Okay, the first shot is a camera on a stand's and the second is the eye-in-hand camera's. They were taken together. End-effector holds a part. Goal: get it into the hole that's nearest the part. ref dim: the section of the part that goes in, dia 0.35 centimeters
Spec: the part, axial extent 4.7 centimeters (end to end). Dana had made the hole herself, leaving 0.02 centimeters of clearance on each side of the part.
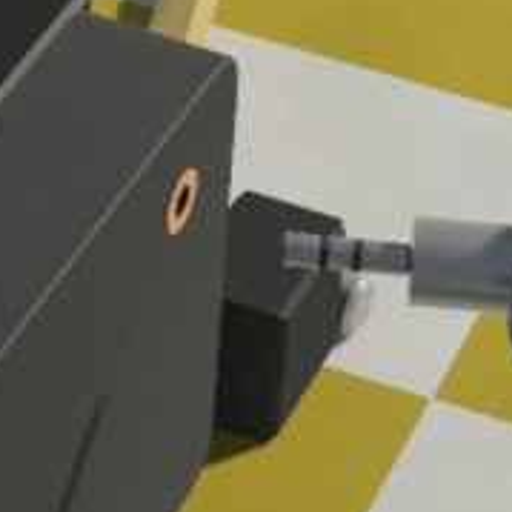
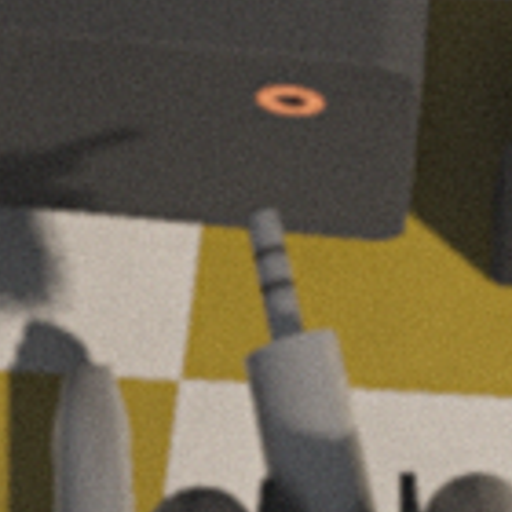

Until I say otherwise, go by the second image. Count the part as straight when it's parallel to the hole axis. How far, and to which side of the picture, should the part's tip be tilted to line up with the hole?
21° to the right
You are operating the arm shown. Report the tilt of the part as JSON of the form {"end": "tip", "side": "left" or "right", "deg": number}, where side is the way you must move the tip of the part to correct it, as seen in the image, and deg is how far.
{"end": "tip", "side": "right", "deg": 21}
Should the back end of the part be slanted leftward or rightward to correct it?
It should be slanted leftward.
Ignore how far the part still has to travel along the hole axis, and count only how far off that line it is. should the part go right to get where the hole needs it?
yes
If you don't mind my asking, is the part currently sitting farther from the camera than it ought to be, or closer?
farther
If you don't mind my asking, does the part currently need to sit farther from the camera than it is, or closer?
closer
